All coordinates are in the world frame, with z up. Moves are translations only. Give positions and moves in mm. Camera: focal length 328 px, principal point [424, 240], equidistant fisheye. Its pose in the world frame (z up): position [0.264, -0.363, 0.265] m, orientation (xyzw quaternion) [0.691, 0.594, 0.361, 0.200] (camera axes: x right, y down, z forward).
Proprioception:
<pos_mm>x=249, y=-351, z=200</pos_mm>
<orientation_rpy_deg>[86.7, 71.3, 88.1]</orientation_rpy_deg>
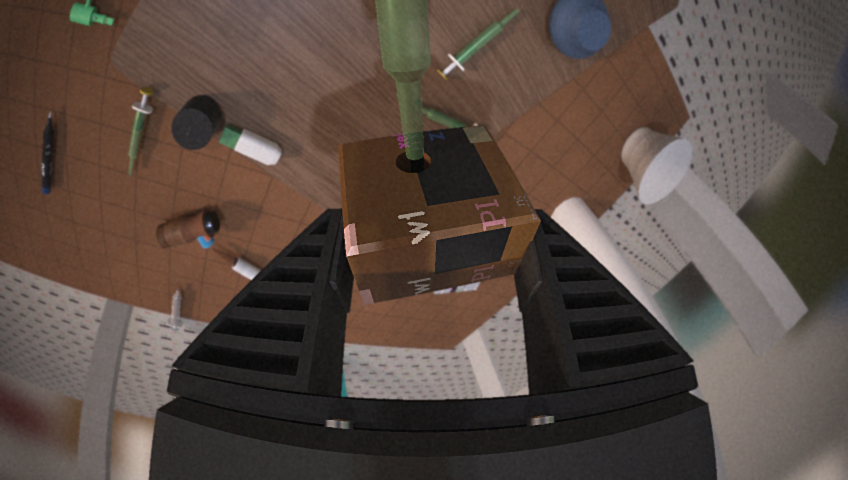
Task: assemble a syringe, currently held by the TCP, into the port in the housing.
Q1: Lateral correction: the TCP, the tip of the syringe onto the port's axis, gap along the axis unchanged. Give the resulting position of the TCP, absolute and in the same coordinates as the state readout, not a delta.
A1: x=249, y=-351, z=200
